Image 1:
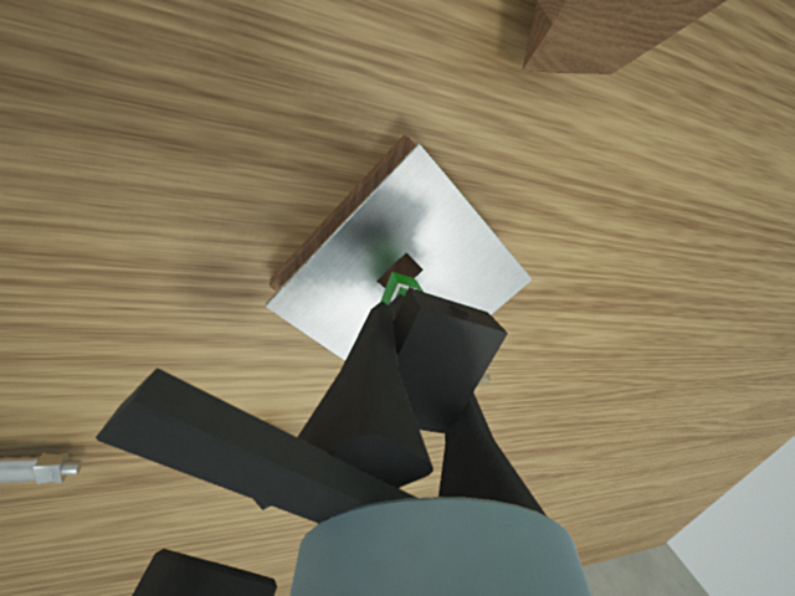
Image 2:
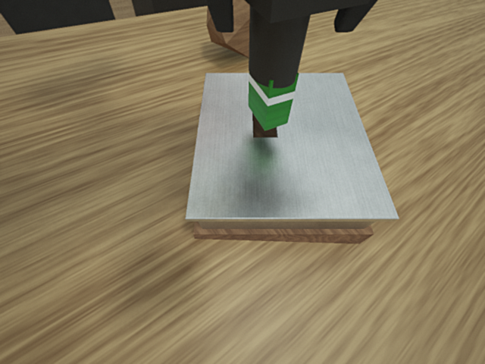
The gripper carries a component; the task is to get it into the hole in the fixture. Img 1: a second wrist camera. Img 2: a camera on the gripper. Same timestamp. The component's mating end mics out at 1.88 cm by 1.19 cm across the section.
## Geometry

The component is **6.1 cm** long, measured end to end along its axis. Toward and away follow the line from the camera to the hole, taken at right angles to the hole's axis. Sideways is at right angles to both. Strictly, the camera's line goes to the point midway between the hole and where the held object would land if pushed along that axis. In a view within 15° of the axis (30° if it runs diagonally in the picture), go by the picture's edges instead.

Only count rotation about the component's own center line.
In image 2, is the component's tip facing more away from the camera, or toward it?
Away

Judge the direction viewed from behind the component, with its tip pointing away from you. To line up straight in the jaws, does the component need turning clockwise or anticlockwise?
Clockwise

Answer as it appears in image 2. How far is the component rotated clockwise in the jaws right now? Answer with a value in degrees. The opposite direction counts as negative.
-23
